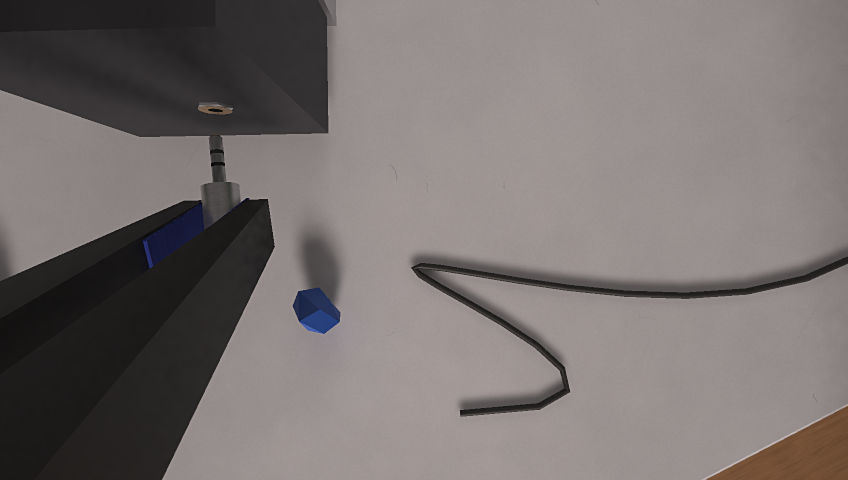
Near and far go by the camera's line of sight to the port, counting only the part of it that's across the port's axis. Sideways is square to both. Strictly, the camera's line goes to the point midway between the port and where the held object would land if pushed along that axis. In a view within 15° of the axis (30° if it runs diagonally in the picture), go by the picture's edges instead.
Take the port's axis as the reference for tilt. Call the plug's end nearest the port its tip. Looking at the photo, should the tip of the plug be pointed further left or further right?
It should be pointed further right.

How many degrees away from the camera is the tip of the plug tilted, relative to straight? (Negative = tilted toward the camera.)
6.9°

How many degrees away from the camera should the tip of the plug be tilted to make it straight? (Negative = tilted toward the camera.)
-6.9°

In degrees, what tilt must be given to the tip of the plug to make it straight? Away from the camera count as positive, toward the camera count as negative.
-6.9°
